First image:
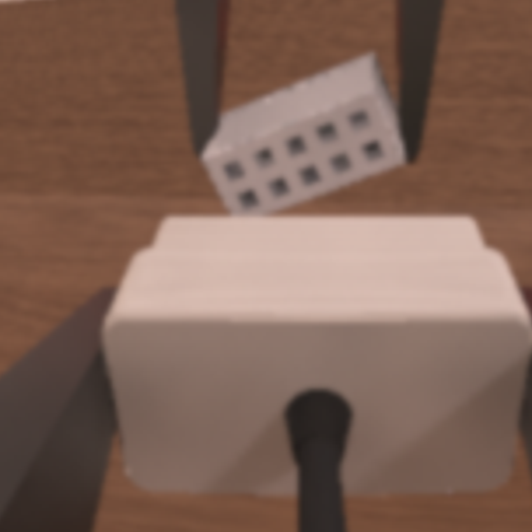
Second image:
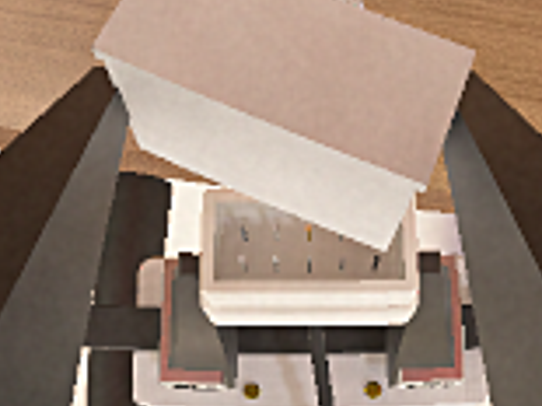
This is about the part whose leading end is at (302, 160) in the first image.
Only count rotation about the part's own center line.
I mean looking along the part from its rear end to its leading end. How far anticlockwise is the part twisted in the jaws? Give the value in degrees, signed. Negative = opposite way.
-23
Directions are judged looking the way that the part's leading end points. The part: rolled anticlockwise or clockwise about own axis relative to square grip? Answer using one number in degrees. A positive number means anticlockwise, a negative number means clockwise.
-23
